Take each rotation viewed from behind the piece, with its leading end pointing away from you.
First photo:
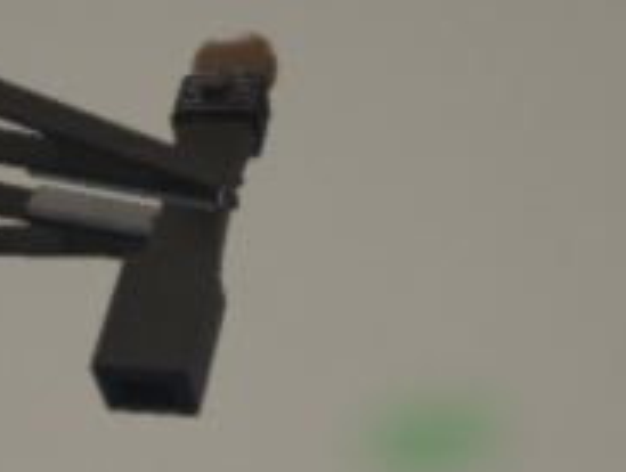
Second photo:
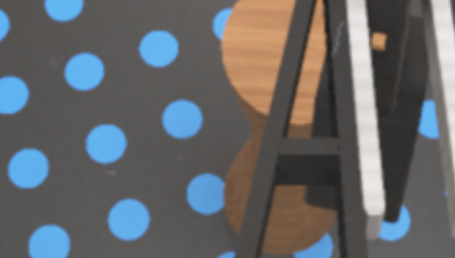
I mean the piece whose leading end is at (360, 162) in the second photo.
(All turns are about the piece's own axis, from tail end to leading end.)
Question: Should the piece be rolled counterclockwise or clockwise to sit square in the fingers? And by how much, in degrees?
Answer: counterclockwise, 14°
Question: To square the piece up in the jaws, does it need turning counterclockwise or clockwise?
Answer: counterclockwise
